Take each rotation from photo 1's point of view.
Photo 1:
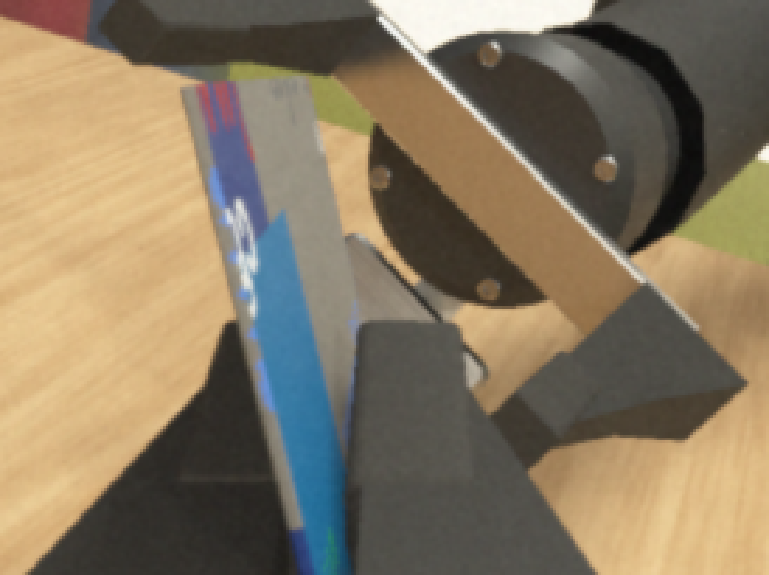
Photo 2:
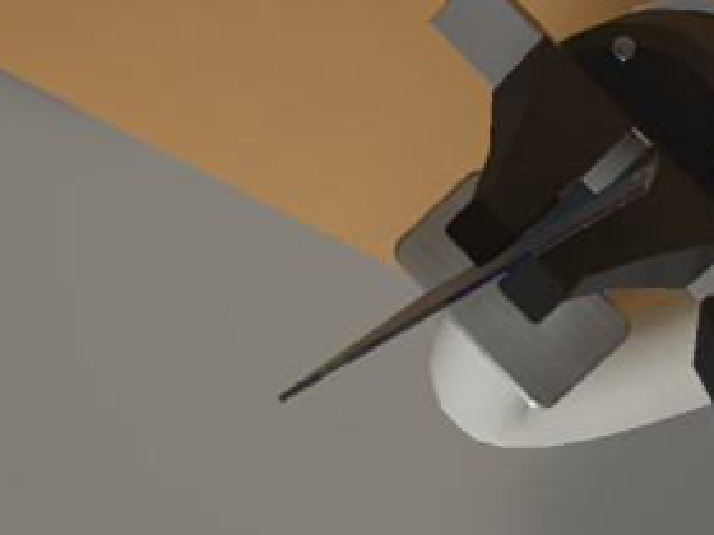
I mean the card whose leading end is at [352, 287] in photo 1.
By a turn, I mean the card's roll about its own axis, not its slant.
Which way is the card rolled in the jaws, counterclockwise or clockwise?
counterclockwise
